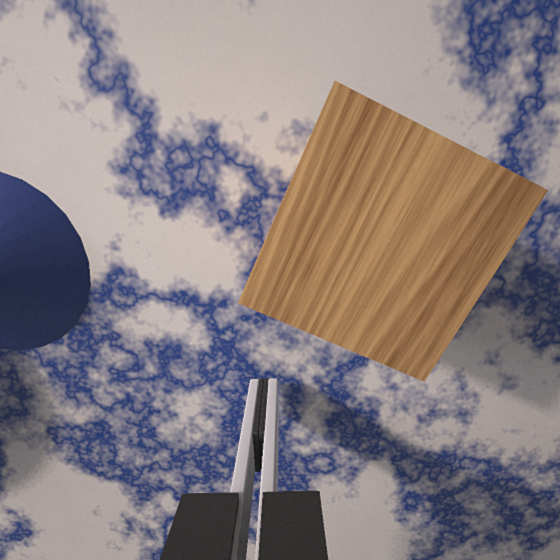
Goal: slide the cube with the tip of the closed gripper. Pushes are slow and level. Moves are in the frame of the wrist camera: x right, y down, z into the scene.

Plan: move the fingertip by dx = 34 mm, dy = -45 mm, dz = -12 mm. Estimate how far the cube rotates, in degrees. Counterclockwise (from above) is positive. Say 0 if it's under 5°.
25
